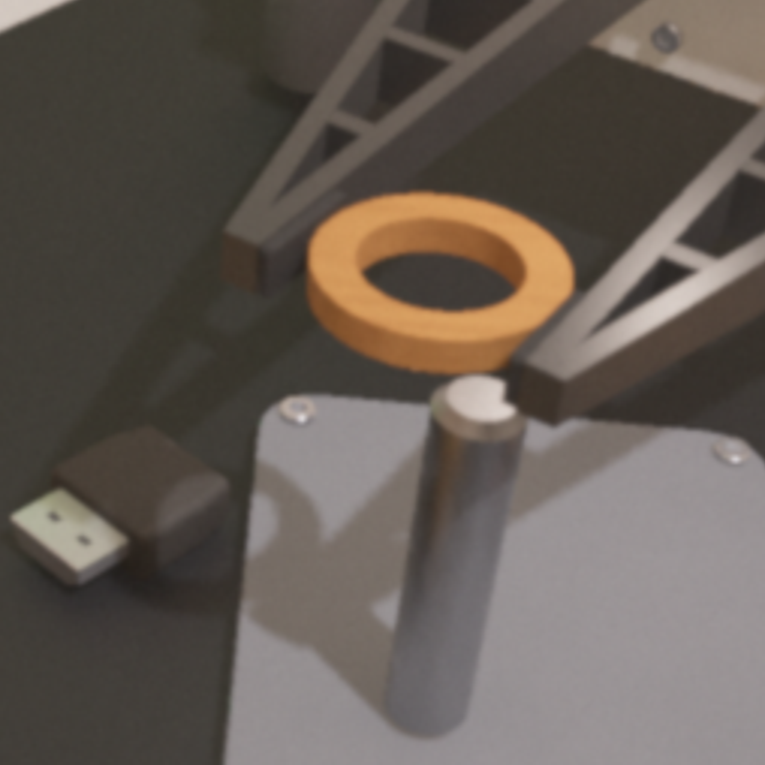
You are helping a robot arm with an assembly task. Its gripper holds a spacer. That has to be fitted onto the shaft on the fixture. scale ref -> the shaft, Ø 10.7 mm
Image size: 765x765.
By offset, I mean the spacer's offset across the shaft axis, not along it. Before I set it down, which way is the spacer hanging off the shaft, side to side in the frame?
Left

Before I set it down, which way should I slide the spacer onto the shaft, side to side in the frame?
Right

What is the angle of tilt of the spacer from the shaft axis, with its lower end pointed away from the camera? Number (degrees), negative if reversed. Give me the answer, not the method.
0

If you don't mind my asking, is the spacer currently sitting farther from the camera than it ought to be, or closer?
farther

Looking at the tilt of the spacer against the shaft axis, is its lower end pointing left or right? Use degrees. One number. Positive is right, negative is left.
1
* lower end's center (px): [436, 297]
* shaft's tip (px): [482, 398]
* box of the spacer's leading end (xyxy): [307, 228, 565, 375]
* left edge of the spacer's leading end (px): [308, 279]
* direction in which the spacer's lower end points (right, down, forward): [-0.06, 0.78, 0.63]
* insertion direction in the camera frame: [-0.08, 0.77, 0.63]
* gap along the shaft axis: 9.7 mm
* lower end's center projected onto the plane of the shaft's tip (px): [425, 370]
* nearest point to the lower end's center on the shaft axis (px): [495, 324]
